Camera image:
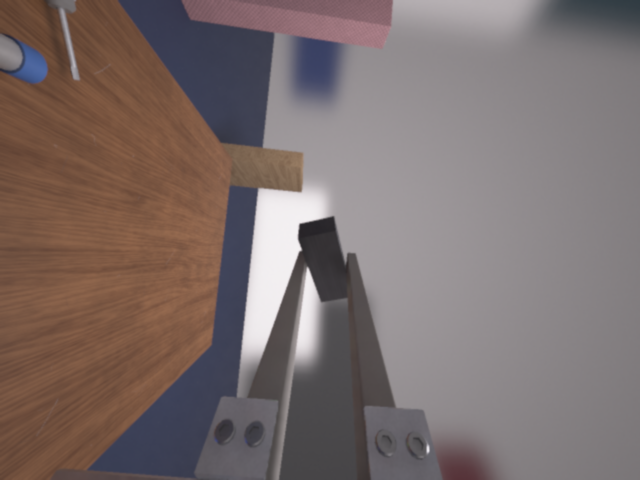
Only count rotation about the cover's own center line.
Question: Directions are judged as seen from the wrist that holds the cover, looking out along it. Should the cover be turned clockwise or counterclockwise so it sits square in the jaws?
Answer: Clockwise

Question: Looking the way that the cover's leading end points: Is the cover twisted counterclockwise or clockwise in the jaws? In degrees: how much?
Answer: Counterclockwise, 14°

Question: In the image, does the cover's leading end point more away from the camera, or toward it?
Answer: Away

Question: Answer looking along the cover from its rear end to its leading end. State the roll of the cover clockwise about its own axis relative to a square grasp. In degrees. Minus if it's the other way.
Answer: -14

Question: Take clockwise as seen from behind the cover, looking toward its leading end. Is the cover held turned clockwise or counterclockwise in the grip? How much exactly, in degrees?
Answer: Counterclockwise, 14°
